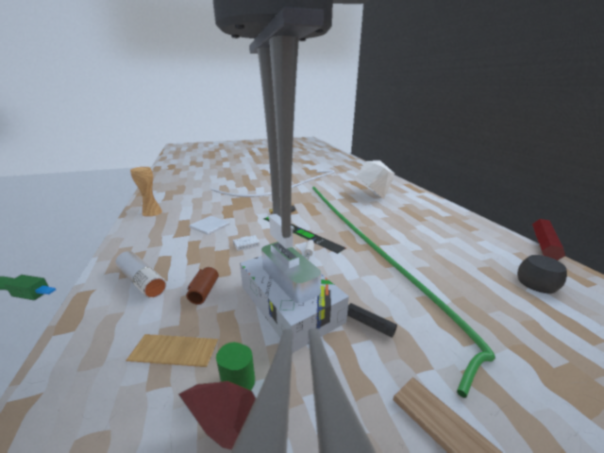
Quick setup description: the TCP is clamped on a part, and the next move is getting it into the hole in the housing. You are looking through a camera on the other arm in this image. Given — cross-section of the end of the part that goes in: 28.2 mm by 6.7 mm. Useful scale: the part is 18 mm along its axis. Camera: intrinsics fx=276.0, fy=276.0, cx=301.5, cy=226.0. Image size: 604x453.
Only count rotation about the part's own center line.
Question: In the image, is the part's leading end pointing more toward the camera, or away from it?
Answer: away
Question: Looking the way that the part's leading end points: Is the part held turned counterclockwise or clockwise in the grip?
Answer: counterclockwise
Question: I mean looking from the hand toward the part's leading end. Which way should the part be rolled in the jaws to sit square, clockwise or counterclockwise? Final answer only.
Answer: clockwise
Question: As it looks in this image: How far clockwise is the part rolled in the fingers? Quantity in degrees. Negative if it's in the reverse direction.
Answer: -17
